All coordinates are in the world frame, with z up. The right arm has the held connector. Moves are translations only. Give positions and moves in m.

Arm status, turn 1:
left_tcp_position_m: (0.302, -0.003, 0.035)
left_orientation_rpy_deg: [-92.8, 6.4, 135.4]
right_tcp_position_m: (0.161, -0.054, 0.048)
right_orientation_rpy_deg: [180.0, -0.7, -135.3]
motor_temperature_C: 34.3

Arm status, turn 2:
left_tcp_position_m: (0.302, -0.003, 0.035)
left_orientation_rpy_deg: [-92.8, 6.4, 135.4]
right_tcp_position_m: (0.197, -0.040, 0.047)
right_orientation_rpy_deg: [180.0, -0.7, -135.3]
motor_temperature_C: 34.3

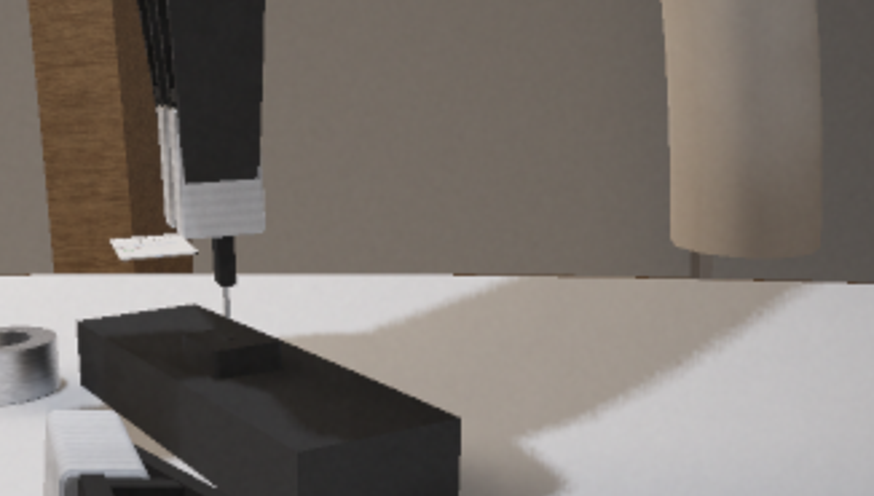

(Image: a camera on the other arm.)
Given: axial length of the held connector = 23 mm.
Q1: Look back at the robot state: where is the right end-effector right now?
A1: (0.197, -0.040, 0.047)

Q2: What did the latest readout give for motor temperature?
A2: 34.3 C
